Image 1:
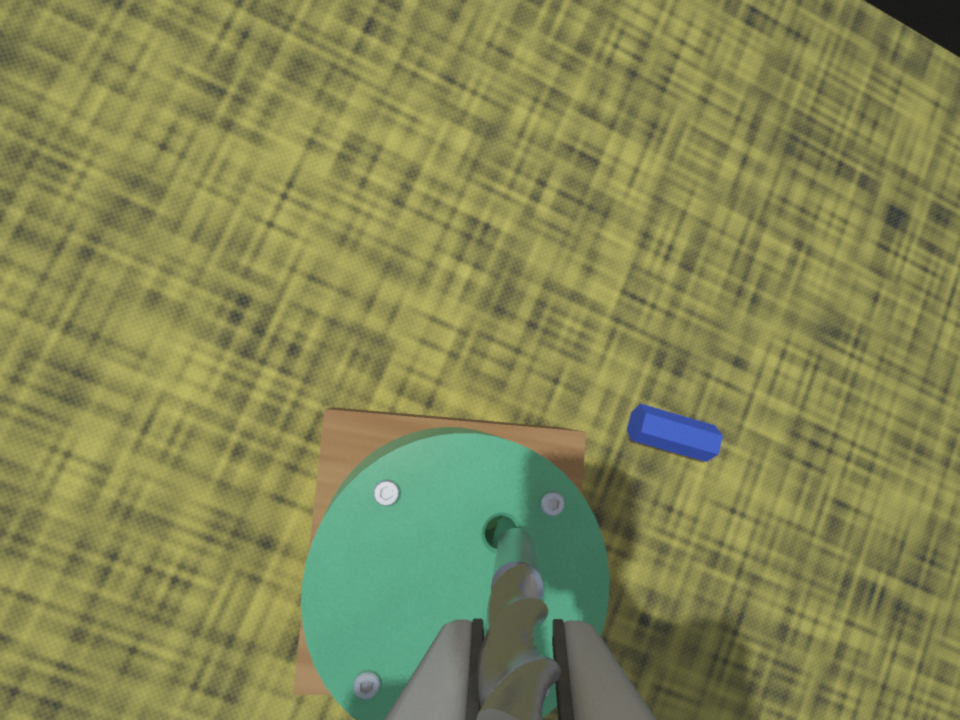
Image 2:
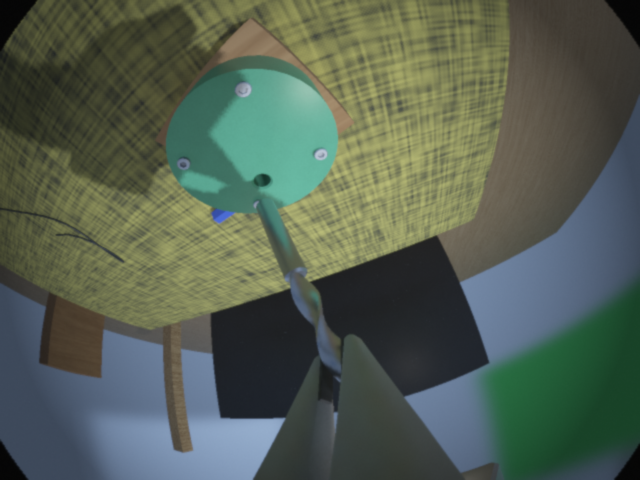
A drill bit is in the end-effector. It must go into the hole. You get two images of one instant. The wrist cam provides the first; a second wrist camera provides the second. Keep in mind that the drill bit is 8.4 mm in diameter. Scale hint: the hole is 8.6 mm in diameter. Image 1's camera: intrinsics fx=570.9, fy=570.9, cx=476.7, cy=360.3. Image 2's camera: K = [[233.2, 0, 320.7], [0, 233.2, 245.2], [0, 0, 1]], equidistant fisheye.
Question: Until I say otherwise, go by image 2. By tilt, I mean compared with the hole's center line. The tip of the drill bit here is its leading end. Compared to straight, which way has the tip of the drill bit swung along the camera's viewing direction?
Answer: Away from the camera

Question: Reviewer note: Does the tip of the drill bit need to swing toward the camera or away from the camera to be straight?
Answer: The tip needs to swing 7° toward the camera.

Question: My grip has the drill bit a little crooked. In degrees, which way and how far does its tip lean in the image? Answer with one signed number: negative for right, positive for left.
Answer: 12°

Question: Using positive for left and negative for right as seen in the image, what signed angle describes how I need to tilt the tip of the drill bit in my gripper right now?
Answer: -12°
